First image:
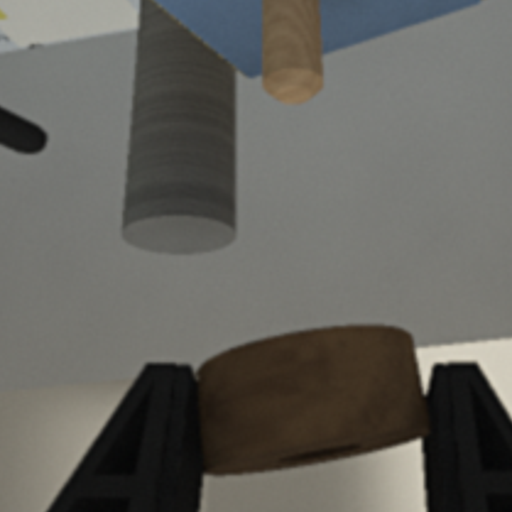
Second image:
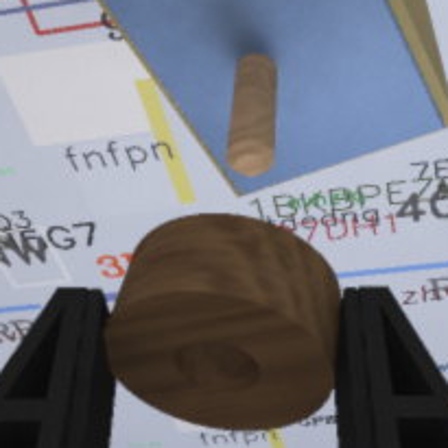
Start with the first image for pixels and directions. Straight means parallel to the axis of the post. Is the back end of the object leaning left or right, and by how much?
Right, 6°
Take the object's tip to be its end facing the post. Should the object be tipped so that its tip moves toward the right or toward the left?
Its tip should move toward the right.
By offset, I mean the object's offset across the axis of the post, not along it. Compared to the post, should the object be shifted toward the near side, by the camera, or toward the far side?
Toward the near side, 8 mm.
